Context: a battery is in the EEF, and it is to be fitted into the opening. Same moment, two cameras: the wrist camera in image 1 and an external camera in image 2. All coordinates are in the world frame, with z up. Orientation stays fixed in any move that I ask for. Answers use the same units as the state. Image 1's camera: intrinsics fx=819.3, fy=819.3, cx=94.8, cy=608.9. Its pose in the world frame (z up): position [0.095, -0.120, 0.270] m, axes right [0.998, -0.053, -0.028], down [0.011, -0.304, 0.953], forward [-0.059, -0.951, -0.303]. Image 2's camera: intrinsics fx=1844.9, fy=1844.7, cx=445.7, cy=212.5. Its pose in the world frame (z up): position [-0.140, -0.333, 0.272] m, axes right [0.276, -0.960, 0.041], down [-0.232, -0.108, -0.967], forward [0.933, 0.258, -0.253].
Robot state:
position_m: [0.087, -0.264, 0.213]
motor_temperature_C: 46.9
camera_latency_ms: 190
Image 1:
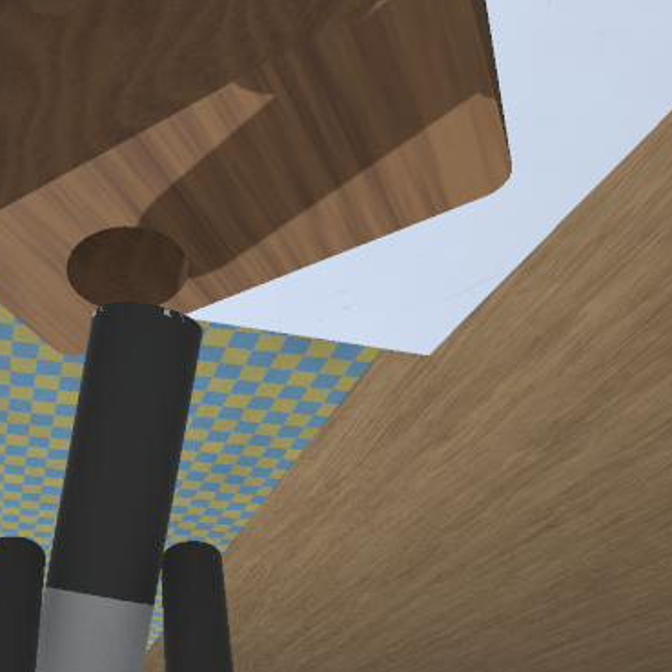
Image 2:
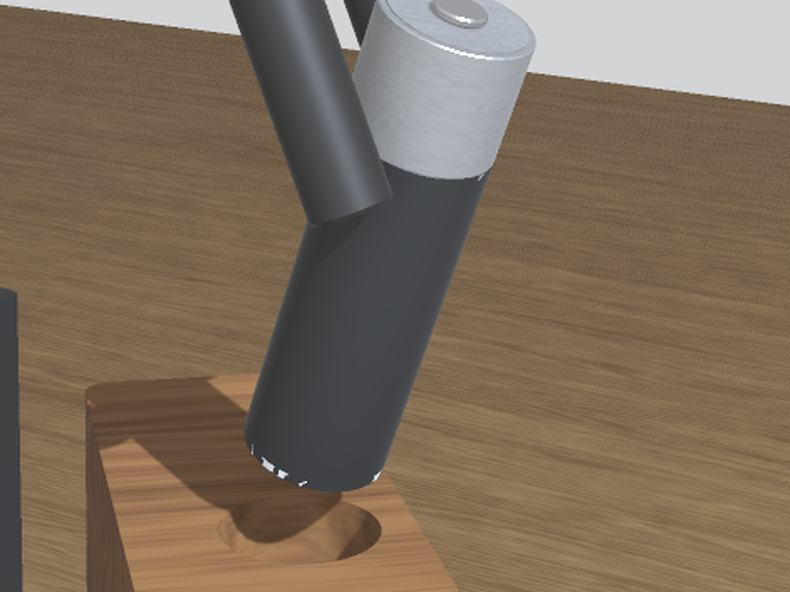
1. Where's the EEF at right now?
[0.087, -0.264, 0.213]
